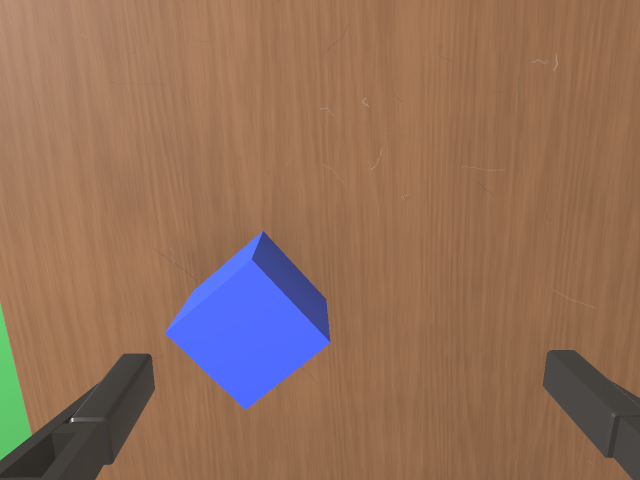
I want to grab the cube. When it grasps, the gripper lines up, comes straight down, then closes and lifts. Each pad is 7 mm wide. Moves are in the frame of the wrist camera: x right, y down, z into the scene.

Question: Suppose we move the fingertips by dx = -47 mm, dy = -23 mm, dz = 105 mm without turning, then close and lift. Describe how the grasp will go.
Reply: It slips out as the fingers close.

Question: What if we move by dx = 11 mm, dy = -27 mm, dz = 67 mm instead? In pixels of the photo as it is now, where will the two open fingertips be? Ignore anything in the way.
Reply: (244, 253) and (487, 252)

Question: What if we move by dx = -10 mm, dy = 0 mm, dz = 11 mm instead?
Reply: (130, 360) and (486, 357)
